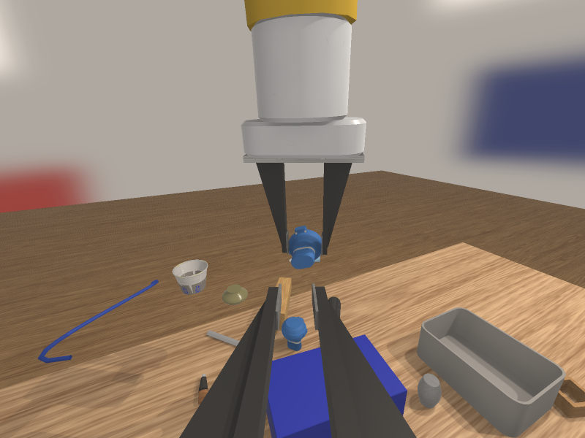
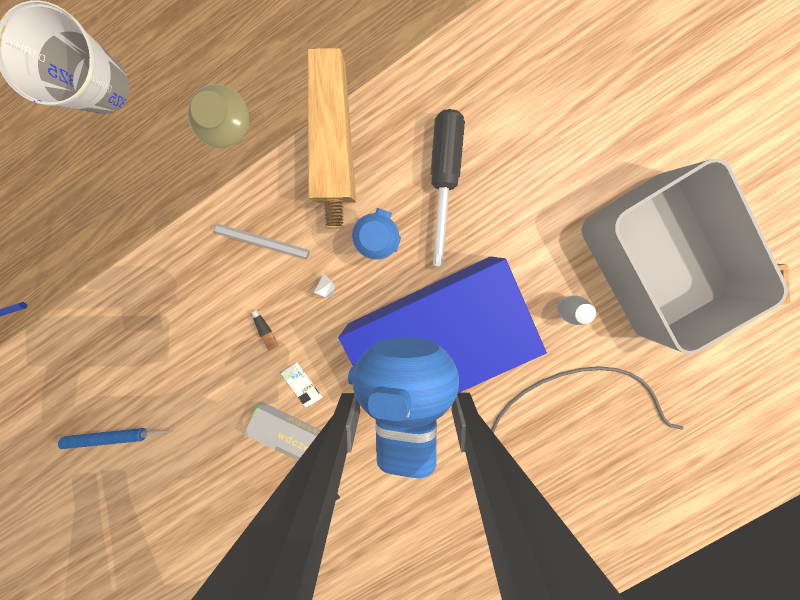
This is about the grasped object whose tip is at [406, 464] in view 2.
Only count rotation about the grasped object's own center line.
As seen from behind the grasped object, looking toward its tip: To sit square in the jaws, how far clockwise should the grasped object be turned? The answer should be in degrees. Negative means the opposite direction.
-14.9
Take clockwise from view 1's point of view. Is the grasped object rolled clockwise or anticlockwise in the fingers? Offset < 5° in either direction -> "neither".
anticlockwise
